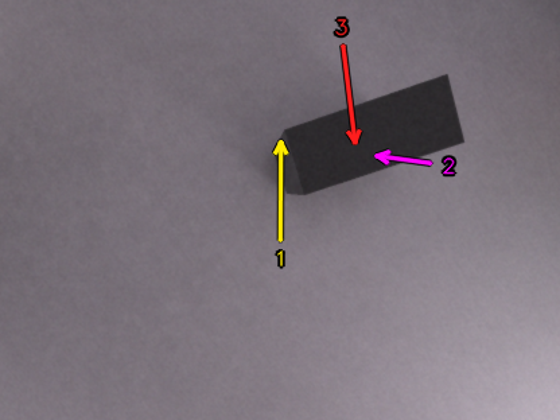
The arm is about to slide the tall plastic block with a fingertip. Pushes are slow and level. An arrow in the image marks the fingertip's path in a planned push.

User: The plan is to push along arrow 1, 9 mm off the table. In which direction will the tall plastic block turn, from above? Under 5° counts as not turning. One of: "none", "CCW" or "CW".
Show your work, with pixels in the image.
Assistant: The push goes from [280, 240] to [280, 142].
In the image, it goes mostly up.
The center of mass is at [349, 146]. Projected to the push's height, it's at [335, 153].
The push's line passes left of the center of mass.
Pushing up, left of the center of mass, turns it clockwise.
Answer: CW
